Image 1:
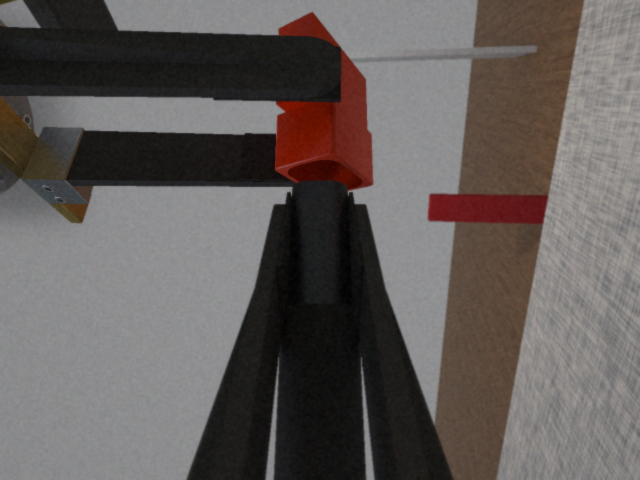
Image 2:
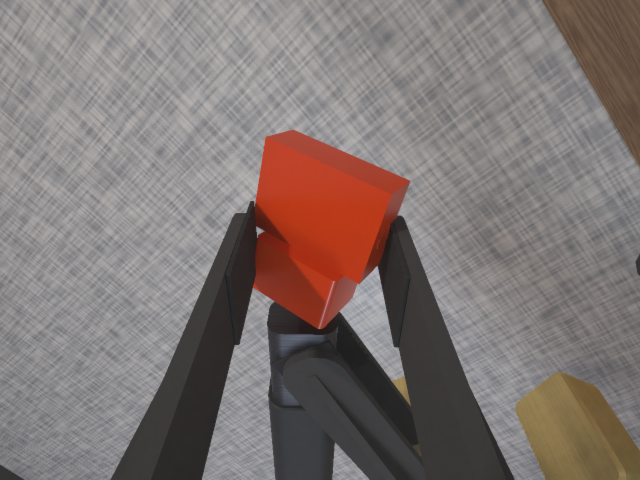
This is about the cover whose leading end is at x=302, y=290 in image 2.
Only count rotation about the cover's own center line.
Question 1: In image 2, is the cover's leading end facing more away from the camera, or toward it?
away

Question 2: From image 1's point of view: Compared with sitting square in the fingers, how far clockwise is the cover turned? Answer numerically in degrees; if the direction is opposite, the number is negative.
-31.8
